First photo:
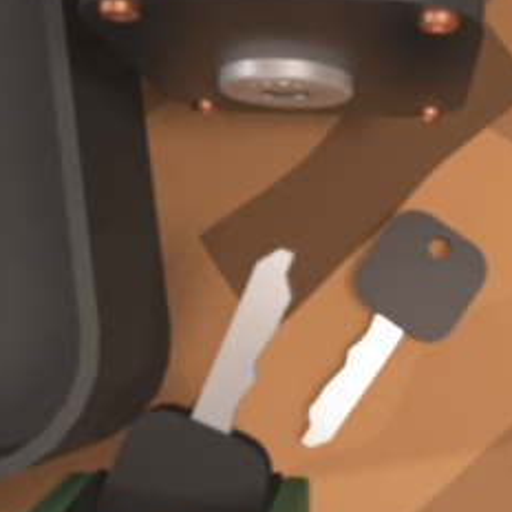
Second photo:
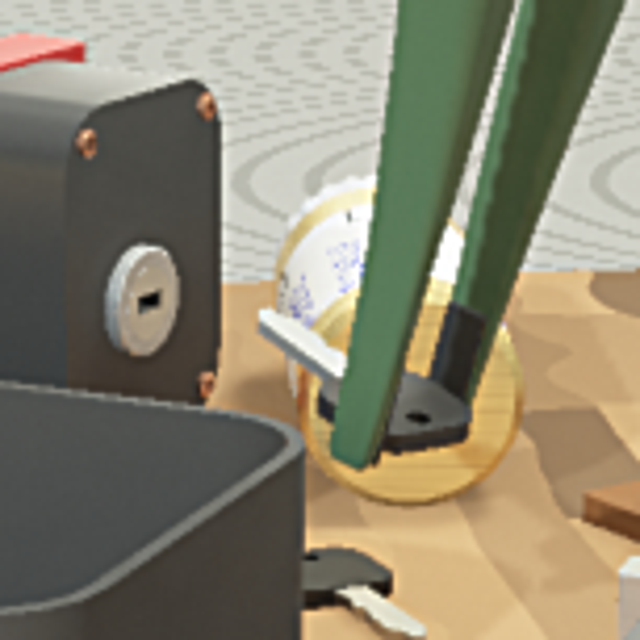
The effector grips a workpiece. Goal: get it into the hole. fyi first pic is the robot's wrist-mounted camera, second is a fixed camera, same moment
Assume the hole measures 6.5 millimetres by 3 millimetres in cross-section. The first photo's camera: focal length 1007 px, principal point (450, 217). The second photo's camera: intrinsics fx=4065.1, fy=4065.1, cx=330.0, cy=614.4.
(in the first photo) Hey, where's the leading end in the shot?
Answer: (288, 250)

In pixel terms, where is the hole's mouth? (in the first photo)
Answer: (286, 93)

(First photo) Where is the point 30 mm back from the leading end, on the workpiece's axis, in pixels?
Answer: (202, 450)

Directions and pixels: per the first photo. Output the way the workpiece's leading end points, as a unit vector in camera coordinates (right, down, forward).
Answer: [0.41, -0.91, -0.09]

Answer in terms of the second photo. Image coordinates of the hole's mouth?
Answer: (149, 302)

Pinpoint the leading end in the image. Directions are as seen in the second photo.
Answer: (263, 316)

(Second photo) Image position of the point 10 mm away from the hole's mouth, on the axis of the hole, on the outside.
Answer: (200, 311)

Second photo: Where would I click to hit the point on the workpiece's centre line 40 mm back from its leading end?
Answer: (408, 421)

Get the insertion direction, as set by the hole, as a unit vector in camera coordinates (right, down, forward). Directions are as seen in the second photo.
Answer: [-0.85, -0.18, 0.49]

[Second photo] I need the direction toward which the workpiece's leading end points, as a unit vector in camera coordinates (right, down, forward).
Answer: [-0.57, -0.46, 0.68]

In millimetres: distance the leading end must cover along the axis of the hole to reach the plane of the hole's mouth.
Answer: 21.5 mm

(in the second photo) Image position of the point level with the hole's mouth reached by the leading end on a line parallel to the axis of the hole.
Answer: (153, 297)

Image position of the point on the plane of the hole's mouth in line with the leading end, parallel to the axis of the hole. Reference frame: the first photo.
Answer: (294, 93)

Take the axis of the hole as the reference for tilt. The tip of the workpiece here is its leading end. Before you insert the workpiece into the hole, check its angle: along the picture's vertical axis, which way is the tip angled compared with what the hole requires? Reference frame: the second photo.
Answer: Up

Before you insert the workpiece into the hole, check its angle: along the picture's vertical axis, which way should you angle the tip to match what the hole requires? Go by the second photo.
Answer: Down

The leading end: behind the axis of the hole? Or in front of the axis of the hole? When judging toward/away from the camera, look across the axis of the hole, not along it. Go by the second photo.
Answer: Behind

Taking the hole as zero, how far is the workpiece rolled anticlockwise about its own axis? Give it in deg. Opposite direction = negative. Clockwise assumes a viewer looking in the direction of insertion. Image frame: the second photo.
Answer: 2

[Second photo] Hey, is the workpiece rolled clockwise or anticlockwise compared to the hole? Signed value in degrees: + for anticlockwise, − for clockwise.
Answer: 2

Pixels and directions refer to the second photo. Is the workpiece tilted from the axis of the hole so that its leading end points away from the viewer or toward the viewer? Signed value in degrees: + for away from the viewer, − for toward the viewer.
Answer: 18

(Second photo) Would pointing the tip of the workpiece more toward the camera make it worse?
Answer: No

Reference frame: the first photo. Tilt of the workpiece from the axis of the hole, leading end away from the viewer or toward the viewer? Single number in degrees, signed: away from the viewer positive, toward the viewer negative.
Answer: -15

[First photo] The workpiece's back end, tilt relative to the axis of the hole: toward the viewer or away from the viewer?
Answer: Away

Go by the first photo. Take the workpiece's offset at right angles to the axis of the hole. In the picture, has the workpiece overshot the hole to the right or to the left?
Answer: It has overshot to the right.

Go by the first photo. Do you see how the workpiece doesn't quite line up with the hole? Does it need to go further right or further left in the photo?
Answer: It needs to go further left.
